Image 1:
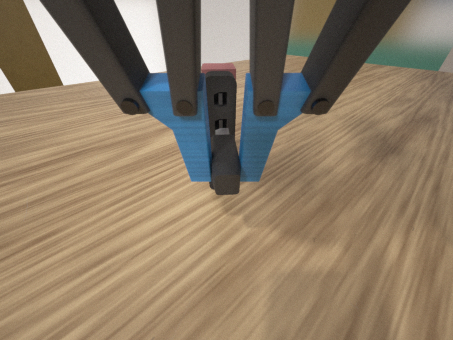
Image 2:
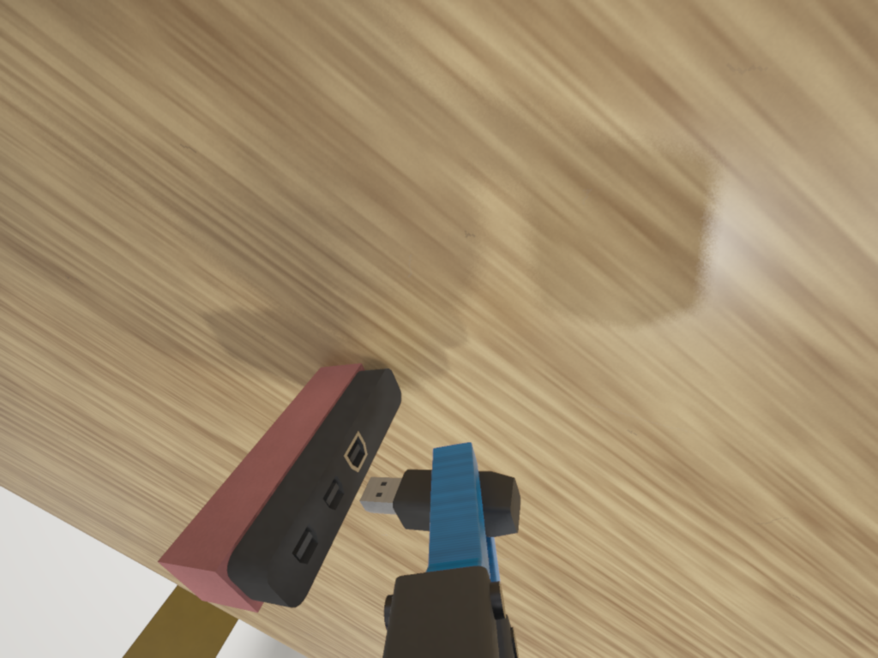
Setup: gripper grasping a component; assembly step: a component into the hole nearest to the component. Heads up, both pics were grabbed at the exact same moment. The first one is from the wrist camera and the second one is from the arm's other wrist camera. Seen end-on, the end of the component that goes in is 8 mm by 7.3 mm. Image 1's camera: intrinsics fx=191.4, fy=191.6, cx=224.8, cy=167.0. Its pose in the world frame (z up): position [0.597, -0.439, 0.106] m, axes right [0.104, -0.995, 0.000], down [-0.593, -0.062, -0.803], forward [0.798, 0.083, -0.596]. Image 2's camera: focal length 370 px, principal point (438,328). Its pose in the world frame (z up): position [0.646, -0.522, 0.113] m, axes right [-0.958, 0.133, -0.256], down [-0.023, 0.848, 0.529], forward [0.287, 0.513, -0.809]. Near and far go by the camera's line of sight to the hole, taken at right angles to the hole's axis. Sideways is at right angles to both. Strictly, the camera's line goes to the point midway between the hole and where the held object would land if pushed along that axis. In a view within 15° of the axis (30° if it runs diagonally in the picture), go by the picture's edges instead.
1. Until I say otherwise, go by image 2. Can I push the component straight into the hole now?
Yes. It's lined up and straight, so push it straight in.
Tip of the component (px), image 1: (221,134)
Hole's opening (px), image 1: (220,125)
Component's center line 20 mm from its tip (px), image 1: (223,153)
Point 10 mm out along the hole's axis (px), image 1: (221,132)
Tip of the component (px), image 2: (369,496)
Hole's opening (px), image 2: (334,494)
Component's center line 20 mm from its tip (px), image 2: (431,499)
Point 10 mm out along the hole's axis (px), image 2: (362,495)
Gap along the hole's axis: 12 mm
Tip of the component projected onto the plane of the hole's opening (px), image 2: (334,494)
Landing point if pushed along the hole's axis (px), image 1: (220,125)
